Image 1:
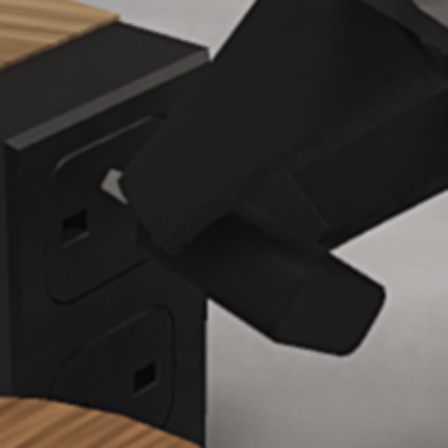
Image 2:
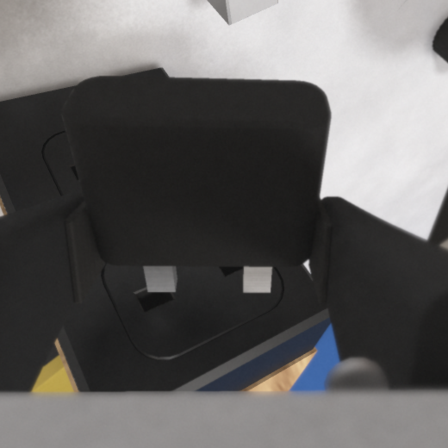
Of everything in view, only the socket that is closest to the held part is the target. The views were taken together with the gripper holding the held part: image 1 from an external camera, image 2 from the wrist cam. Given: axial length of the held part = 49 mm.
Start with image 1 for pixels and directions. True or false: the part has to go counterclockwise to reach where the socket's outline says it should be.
True.
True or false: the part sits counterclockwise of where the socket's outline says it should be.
False.
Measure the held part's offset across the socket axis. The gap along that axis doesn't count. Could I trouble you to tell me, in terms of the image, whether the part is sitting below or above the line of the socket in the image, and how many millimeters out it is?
Above, 5.7 mm
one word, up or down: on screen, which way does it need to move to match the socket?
down
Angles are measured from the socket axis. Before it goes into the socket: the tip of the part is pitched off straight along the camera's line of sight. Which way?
Toward the lens
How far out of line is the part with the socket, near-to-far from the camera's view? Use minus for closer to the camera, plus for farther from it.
-3.5 mm
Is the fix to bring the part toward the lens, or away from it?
Away from the lens, 3.5 mm.
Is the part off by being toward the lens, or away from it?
Toward the lens, 3.5 mm.
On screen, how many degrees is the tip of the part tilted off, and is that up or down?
12°, up
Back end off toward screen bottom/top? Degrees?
Toward screen bottom, 12°
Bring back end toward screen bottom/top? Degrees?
Toward screen top, 12°
